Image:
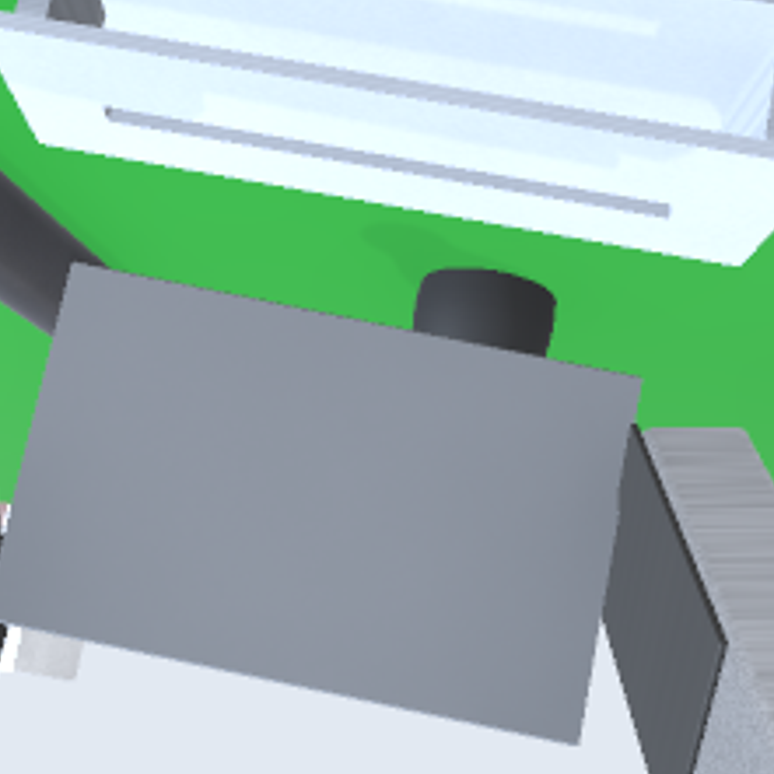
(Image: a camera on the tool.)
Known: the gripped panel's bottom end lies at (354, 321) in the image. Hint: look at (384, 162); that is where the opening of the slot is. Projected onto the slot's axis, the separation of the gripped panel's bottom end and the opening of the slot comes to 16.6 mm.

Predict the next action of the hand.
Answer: Turn the gripped panel 2 degrees counterclockwise, as seen from its back end. Then guide it straight in.
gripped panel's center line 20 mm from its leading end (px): (312, 520)
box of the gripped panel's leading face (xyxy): [73, 260, 641, 382]
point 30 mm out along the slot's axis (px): (325, 453)
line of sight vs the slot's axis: 66 degrees
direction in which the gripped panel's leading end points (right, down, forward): [0.21, -0.97, 0.15]
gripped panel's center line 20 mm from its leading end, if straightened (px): (314, 520)
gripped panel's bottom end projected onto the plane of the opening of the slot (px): (386, 163)
